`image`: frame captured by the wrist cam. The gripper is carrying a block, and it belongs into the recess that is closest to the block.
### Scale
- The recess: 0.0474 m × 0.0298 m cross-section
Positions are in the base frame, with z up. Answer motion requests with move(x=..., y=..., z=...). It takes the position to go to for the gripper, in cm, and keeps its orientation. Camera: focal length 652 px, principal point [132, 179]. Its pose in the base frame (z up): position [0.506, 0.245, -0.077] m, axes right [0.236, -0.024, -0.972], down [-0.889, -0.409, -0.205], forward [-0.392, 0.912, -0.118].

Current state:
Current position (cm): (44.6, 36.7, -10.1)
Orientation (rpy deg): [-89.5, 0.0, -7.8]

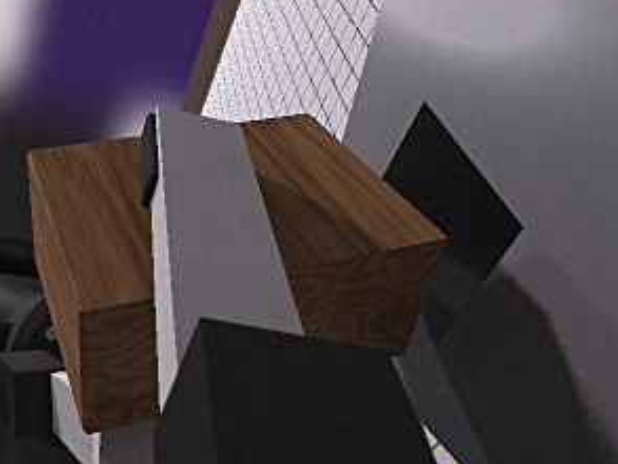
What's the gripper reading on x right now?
44.6
